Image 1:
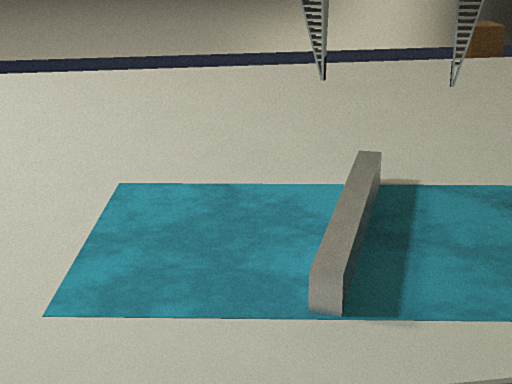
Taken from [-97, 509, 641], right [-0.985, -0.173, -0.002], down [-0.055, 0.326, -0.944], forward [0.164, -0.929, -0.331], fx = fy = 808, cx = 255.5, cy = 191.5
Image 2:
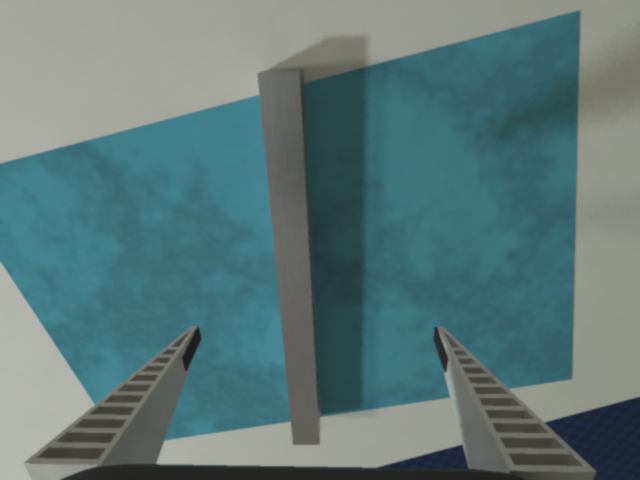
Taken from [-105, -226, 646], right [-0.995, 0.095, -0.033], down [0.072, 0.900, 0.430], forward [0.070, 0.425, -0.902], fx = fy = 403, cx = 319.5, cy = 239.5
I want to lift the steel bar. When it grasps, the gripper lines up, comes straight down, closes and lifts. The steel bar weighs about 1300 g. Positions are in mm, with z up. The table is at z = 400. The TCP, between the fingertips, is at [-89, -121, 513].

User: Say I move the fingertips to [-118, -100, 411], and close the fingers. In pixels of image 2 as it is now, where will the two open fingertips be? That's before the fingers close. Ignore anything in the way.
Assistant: [296, 257] and [443, 256]

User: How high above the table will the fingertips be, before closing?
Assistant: 11 mm

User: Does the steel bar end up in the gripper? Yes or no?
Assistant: No

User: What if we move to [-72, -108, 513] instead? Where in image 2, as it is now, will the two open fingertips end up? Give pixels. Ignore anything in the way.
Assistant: [168, 358] and [392, 359]

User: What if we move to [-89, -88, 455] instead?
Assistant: [243, 313] and [409, 313]

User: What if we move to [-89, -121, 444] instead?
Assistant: [236, 255] and [406, 254]

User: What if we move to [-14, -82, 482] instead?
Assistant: [98, 362] and [275, 363]
